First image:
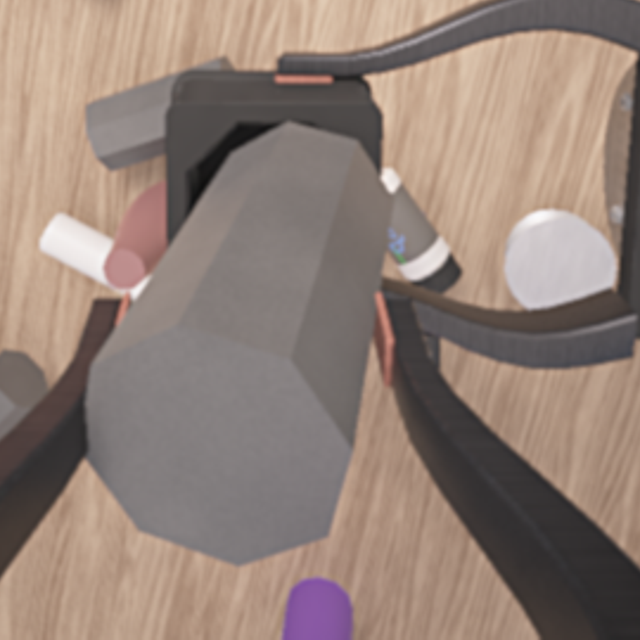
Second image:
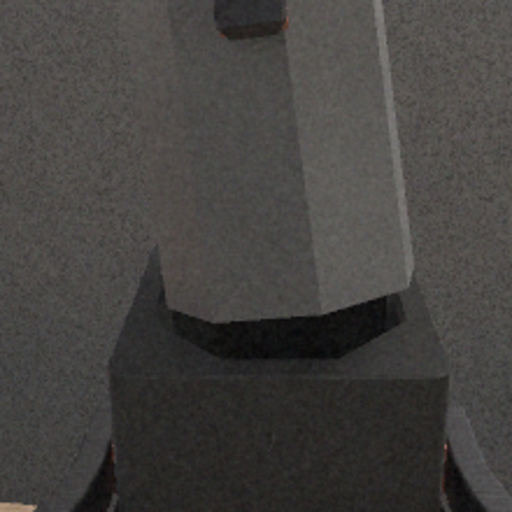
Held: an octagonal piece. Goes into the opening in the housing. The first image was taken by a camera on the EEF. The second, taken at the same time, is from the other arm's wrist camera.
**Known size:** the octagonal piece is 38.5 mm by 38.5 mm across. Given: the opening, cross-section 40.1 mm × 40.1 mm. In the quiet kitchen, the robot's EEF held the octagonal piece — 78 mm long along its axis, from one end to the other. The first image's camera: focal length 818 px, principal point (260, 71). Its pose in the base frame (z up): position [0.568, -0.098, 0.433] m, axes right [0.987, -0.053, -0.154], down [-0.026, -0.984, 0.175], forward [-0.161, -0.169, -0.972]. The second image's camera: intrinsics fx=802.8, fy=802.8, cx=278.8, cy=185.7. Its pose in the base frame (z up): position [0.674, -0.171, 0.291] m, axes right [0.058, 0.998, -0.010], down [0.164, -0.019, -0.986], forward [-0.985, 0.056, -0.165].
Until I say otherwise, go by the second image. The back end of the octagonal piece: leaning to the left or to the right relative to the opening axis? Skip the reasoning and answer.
left

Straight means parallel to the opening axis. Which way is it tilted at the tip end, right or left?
right
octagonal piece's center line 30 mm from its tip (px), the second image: (269, 104)
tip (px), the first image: (304, 205)
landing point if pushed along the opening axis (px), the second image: (293, 315)
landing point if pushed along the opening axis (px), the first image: (303, 198)

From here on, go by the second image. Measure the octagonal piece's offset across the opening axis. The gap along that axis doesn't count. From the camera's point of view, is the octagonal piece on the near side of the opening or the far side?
The near side.
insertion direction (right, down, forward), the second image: [0.00, 0.95, 0.32]
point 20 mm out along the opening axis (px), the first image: (275, 239)
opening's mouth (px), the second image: (279, 296)
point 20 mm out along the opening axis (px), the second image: (279, 188)
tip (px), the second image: (293, 286)
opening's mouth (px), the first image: (273, 207)

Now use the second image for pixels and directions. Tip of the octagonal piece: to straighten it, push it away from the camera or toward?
Away

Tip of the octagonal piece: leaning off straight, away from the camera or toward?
Toward
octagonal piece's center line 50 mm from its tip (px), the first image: (255, 334)
